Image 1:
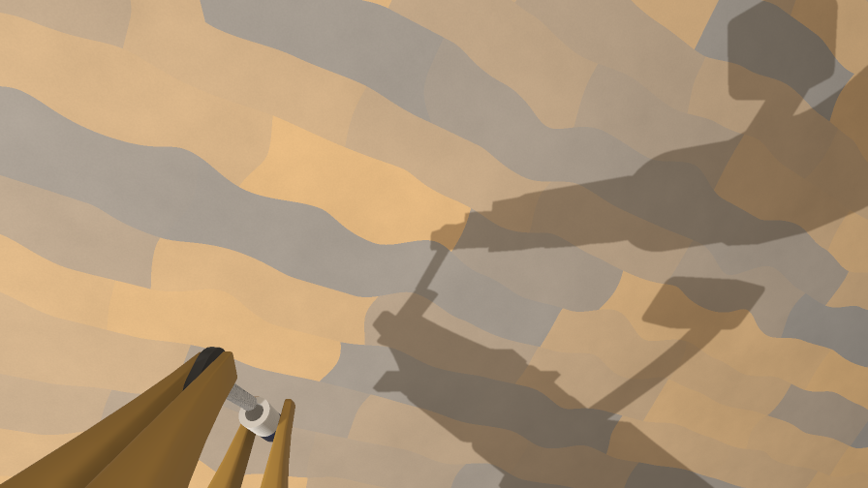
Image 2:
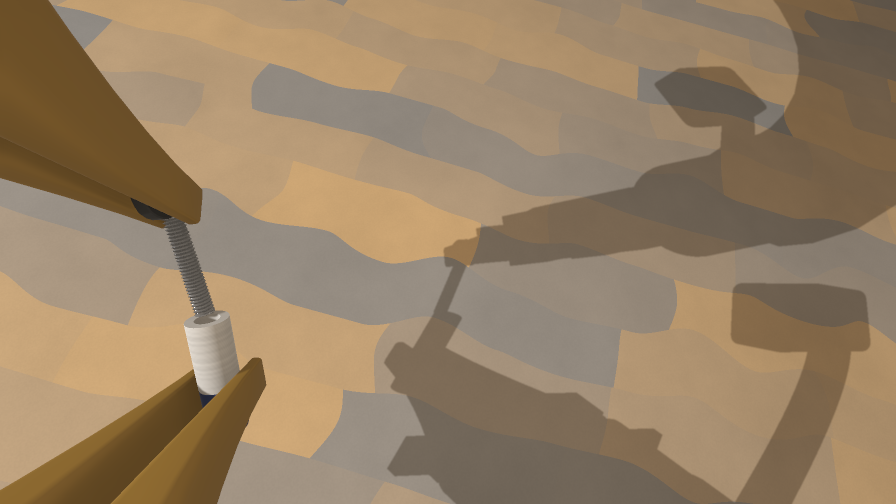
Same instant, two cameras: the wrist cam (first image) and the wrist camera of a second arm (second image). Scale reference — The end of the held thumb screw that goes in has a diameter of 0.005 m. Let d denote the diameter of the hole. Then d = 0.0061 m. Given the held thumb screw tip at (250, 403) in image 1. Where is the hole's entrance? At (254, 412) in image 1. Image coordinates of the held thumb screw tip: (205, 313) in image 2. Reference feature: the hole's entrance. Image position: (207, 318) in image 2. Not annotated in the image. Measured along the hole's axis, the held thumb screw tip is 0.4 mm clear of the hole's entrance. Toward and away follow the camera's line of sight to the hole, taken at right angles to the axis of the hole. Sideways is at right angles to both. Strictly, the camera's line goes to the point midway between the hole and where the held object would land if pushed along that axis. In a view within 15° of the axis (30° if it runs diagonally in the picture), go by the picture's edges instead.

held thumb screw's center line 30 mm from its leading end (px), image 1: (211, 378)
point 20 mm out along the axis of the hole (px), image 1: (238, 398)
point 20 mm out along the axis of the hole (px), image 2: (192, 246)
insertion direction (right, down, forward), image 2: [0.00, 0.96, 0.28]
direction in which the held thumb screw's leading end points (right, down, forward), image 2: [0.13, 0.95, 0.27]
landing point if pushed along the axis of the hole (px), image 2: (205, 314)
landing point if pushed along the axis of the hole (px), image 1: (250, 404)
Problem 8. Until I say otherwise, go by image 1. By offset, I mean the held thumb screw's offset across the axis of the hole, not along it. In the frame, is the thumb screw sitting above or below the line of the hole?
Above
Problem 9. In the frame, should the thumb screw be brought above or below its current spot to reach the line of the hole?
Below
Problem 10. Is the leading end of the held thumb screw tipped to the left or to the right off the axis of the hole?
right
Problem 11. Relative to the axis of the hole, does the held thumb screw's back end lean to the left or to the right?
left
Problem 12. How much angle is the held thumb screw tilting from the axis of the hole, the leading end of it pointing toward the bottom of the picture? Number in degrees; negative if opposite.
1
